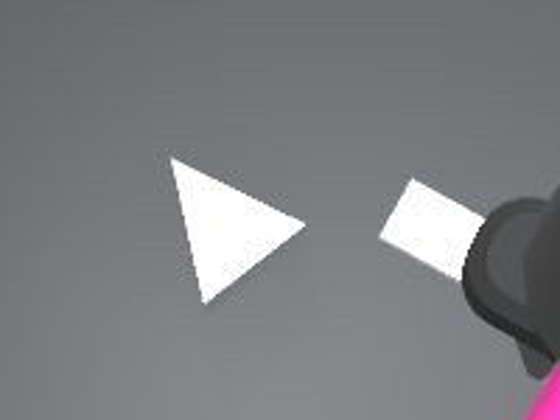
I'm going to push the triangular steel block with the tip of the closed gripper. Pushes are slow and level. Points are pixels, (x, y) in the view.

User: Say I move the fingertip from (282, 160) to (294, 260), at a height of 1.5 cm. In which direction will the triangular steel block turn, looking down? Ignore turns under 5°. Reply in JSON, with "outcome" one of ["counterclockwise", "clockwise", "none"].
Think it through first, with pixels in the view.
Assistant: In the view, it goes mostly down.
The center of mass is at (228, 236).
The push's line passes right of the center of mass.
Pushing down, right of the center of mass, turns it clockwise.
Answer: {"outcome": "clockwise"}
